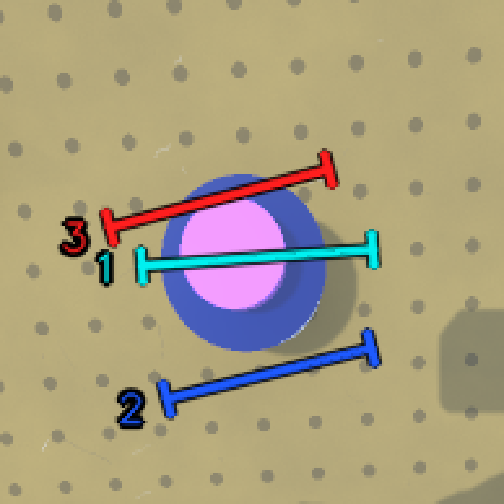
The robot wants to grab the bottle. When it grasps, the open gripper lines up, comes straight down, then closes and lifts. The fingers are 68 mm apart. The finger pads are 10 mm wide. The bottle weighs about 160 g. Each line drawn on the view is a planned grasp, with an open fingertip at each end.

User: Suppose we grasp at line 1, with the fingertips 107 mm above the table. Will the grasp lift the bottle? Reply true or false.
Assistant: true
